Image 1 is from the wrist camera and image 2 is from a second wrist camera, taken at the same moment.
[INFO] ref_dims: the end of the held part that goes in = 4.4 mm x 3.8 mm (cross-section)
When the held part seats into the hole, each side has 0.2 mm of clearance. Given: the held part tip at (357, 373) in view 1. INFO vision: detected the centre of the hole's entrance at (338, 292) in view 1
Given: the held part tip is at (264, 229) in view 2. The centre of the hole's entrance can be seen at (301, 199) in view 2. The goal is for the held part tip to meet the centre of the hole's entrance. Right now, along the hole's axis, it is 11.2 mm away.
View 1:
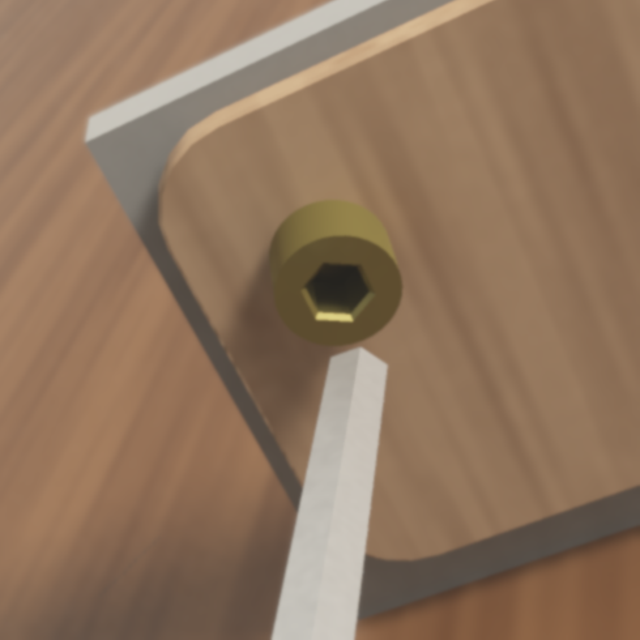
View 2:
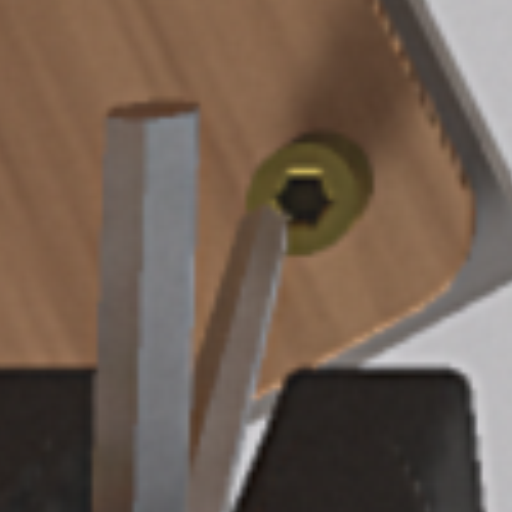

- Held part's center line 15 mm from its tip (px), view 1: (336, 500)
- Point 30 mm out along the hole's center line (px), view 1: (400, 563)
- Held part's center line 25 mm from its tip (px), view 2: (237, 331)
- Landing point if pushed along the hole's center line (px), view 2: (300, 199)
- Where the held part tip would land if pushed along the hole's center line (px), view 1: (339, 292)

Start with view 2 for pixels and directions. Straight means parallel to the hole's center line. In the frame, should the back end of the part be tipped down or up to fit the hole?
up

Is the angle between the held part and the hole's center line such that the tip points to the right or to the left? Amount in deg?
12.0 degrees left

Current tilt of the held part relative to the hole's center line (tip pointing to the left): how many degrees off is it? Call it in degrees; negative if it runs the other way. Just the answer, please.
12.0

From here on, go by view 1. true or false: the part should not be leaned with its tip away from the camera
true
